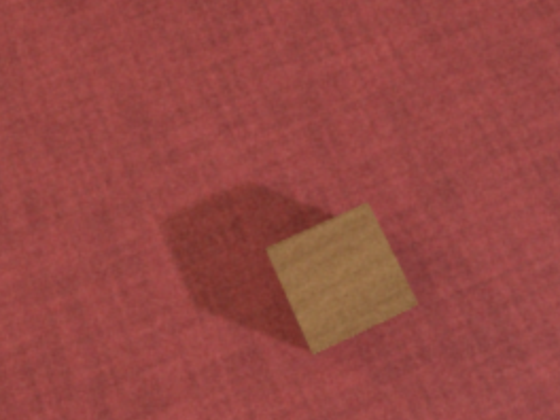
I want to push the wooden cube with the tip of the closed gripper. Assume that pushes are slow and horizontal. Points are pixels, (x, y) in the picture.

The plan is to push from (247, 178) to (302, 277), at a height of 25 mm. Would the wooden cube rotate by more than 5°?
Yes
